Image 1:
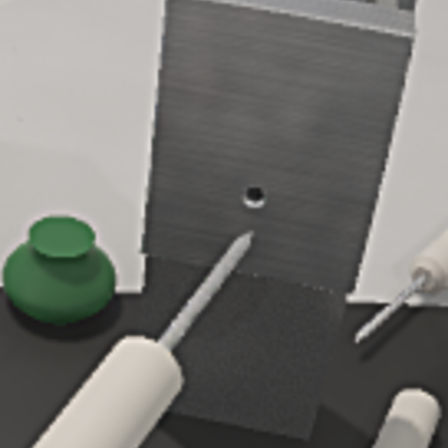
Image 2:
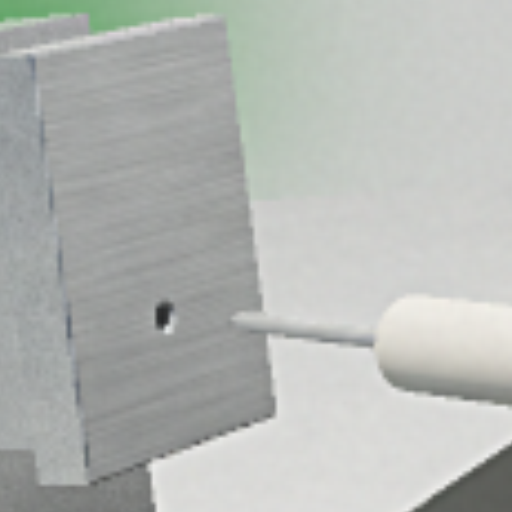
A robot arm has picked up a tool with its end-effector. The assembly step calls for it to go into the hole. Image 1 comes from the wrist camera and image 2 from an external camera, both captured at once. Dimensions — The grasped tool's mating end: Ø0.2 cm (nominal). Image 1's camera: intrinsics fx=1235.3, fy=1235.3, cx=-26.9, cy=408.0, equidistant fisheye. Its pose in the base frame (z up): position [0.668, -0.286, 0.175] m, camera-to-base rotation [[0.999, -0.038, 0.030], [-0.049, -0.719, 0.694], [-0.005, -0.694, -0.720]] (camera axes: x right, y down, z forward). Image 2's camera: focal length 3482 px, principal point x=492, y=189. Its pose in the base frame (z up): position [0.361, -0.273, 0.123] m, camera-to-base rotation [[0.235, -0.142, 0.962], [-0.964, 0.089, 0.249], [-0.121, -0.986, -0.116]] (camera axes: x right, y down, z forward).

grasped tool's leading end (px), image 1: x=251, y=232
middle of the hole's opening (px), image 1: x=254, y=196
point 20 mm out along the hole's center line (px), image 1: x=238, y=280
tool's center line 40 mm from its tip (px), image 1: x=117, y=407
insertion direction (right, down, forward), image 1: [0.28, -0.69, 0.67]
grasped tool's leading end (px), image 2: x=227, y=320
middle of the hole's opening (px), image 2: x=165, y=316
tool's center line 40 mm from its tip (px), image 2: x=462, y=350
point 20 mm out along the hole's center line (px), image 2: x=313, y=313
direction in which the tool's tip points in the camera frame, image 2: [-0.64, -0.05, 0.77]
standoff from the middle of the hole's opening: 8.0 mm
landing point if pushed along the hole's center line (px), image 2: x=169, y=321
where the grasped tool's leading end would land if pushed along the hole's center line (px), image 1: x=257, y=200
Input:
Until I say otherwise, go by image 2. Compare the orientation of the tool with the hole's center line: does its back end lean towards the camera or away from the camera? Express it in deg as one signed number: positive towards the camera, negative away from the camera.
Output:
16.7
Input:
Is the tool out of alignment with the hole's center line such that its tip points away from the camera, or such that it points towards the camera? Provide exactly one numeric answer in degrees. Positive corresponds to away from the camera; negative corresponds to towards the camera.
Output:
16.7
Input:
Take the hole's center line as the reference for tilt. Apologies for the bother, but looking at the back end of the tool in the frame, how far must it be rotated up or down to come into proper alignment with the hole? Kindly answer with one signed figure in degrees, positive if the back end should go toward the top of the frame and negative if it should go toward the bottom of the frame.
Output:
+5.0°
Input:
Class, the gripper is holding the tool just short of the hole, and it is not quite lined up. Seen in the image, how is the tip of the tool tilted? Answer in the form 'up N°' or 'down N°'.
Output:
up 5.0°
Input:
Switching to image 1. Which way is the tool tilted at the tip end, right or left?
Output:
Right
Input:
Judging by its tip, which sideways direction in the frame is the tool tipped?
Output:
Right
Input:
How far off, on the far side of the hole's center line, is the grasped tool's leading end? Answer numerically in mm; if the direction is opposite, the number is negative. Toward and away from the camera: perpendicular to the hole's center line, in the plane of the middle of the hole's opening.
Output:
0.6
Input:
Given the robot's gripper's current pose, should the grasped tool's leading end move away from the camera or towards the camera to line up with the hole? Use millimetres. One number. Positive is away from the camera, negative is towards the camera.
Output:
-0.6
